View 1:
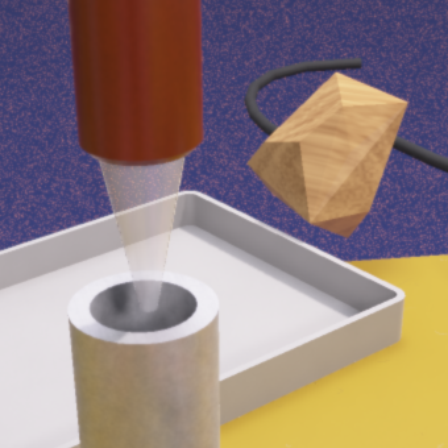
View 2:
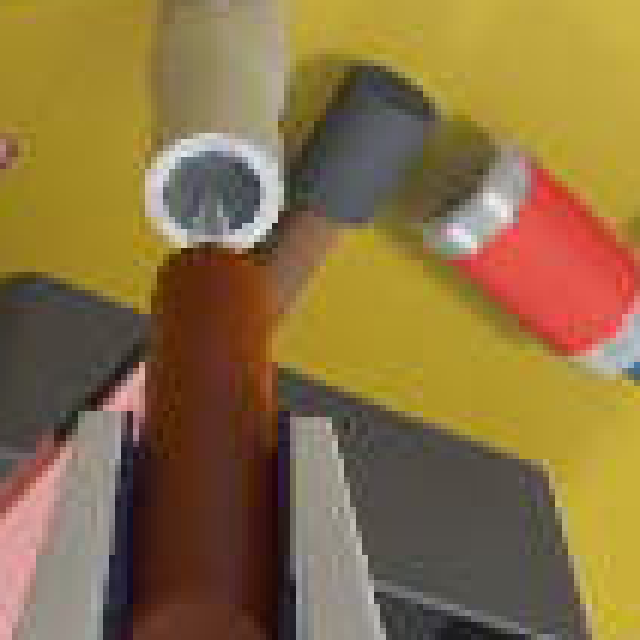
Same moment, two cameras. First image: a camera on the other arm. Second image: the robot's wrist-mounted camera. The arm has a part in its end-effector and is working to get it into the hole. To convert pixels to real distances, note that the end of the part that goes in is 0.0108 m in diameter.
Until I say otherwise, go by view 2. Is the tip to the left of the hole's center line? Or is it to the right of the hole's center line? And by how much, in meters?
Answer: 0.000 m
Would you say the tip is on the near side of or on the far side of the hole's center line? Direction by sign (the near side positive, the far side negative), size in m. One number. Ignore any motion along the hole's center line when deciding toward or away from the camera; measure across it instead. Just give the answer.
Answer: -0.001
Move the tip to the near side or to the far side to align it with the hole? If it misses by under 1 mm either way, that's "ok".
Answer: Near side
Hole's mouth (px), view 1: (143, 305)
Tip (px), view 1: (149, 307)
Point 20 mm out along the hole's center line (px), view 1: (136, 160)
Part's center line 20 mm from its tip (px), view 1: (142, 161)
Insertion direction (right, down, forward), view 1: [0.04, 0.86, 0.51]
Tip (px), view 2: (212, 203)
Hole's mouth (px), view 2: (213, 195)
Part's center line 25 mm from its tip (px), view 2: (209, 300)
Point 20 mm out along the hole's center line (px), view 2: (211, 270)
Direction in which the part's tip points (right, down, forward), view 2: [0.01, -0.47, 0.88]
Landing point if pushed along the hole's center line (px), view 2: (212, 203)
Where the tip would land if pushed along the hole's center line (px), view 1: (149, 308)
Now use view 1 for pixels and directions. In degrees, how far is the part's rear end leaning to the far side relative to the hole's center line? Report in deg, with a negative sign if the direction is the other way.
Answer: 0
